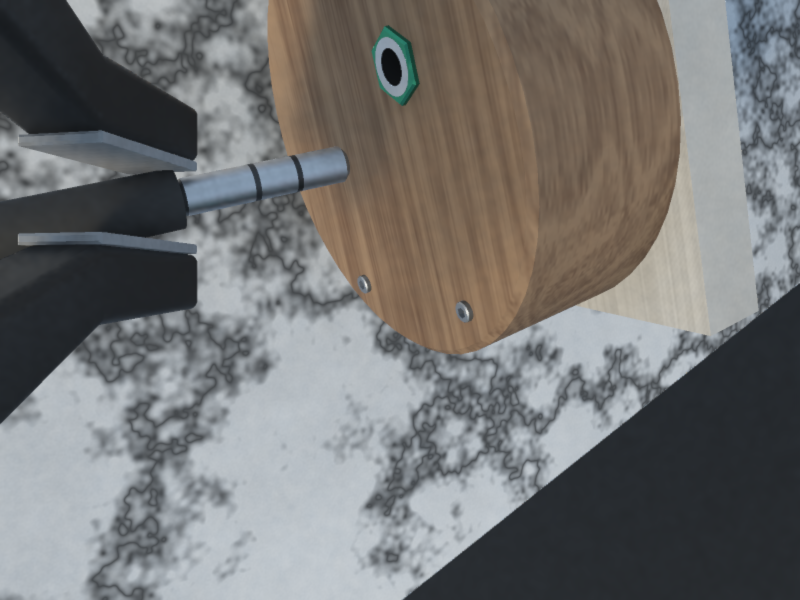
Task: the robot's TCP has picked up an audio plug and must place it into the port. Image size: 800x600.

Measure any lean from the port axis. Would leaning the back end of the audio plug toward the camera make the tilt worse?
No
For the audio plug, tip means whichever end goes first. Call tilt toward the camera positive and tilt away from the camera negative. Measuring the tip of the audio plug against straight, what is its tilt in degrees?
+6°
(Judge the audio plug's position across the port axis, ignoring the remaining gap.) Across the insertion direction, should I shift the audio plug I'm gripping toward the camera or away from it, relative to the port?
I should shift it toward the camera.
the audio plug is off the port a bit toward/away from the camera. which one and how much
away, 2.2 mm
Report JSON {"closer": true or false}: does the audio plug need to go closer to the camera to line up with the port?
{"closer": true}
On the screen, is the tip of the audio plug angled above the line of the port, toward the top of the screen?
No
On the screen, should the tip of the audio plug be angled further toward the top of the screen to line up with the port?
Yes
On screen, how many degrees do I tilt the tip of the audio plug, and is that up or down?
5°, up
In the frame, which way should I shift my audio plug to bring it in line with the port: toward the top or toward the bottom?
top
